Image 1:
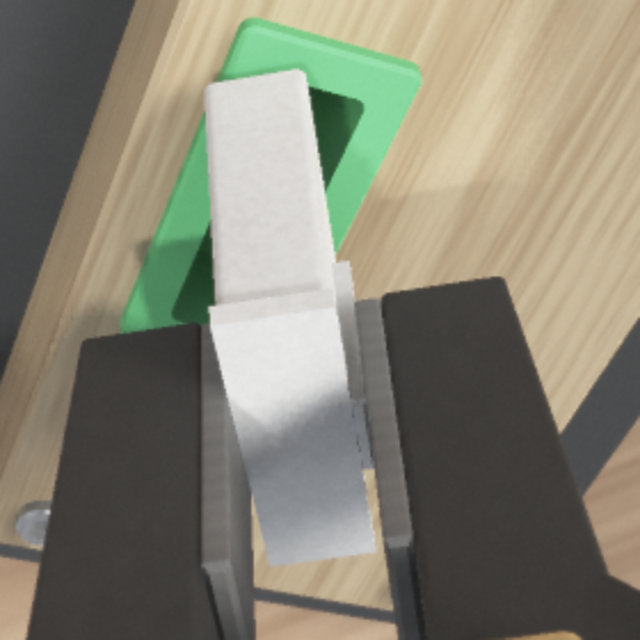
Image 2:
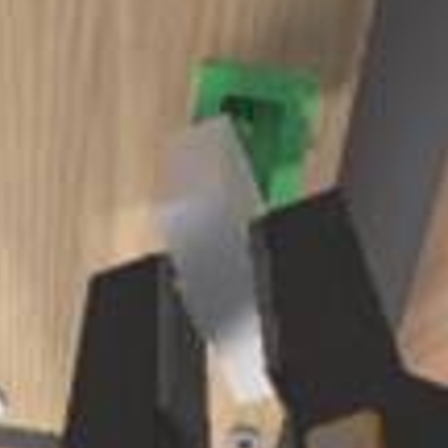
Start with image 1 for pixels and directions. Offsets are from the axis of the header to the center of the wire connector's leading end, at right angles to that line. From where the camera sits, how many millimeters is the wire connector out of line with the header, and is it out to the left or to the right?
1.4 mm, to the right

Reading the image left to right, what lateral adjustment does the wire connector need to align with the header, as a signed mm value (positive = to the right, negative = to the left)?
-1.4 mm

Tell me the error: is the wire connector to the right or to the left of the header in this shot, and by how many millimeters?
To the right, 1.4 millimeters

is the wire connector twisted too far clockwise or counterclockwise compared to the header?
counterclockwise

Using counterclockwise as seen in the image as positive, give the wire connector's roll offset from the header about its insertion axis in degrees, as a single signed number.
30

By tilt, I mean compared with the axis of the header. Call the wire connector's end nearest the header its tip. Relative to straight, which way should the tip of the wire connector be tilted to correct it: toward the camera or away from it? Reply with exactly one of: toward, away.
away

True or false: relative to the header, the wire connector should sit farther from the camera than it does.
True

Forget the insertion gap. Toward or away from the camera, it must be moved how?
Away from the camera

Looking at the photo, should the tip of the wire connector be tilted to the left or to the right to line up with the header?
To the left.

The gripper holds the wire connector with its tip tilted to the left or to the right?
The tip is tilted to the right.

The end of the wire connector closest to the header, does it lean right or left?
It leans right.
